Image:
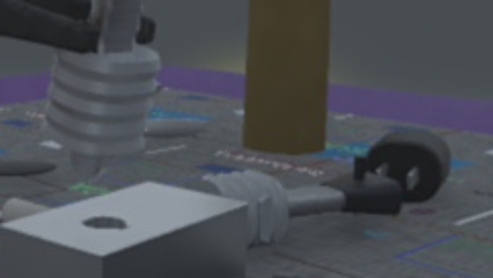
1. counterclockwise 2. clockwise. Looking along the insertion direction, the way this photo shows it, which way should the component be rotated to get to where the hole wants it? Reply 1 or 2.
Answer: 1

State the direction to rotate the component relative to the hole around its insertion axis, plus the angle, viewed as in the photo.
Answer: counterclockwise, 8°

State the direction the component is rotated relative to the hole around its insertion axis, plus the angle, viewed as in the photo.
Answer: clockwise, 8°

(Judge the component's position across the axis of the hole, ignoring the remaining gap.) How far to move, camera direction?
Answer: 5 mm toward the camera.

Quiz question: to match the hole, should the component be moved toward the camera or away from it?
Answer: Toward it

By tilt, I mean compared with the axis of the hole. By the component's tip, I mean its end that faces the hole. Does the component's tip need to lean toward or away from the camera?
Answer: It needs to lean toward the camera.

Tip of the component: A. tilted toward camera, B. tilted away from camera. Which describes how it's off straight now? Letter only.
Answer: B

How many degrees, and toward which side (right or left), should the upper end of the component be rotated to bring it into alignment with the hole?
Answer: 10° to the left

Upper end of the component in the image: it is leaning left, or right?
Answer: right

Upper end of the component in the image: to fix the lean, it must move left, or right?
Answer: left

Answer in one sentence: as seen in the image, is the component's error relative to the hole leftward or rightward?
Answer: Its error is leftward.
